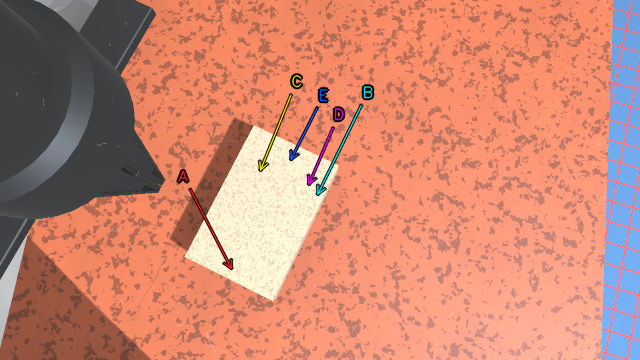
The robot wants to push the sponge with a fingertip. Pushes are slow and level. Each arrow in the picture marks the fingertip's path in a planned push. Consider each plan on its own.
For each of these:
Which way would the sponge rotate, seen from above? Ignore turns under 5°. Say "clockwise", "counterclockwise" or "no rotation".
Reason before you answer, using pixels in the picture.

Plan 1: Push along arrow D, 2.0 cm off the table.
Center of mass: [265, 212]
Path: [333, 127] to [309, 184]
Looking along the push, its line passes 1.9 cm left of the center of mass.
Pushing on the left turns it clockwise.
Answer: clockwise

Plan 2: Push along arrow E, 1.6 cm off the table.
Center of mass: [265, 212]
Path: [317, 107] to [291, 159]
The line of the push goes through the center of mass.
That leaves almost no lever to turn it.
Answer: no rotation
